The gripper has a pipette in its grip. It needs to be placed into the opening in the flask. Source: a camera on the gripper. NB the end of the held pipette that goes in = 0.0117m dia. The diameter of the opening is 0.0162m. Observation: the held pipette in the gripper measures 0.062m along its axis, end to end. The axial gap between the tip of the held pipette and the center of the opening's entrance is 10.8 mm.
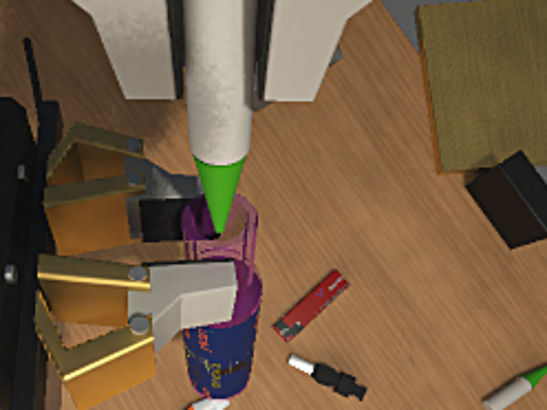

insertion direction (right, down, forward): [-0.02, 0.51, 0.86]
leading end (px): (219, 229)
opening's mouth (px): (219, 217)
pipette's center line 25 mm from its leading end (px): (219, 153)
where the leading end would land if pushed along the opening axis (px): (219, 254)
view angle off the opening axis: 39.5°
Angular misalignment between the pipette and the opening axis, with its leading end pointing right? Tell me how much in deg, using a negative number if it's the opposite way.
0.0
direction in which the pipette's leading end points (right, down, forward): [-0.02, 0.52, 0.86]
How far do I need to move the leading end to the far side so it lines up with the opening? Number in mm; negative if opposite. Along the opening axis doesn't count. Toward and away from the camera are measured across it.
13
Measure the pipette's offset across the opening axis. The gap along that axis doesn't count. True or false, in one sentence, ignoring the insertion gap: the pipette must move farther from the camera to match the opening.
True, it must move farther from the camera.
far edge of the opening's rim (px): (220, 196)
